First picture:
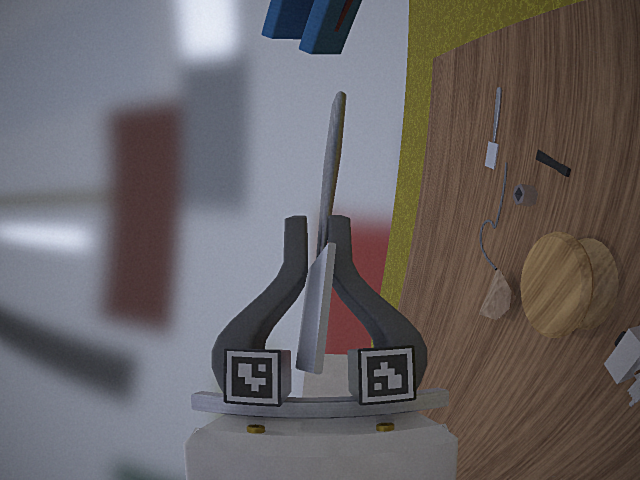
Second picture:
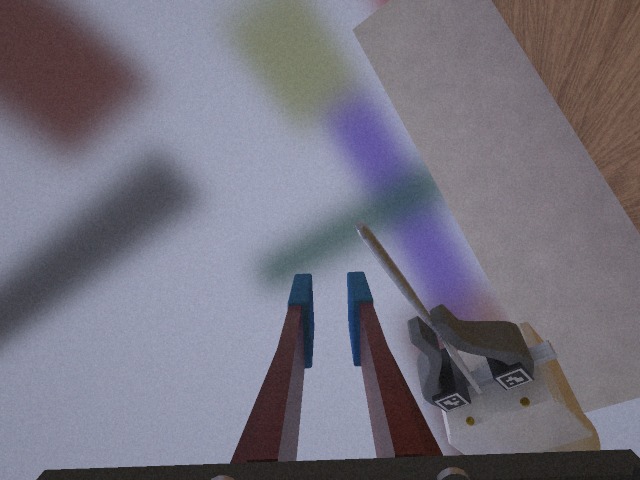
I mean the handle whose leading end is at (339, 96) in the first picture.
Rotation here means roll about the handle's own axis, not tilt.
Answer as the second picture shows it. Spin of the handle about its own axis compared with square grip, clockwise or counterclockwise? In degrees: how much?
counterclockwise, 14°
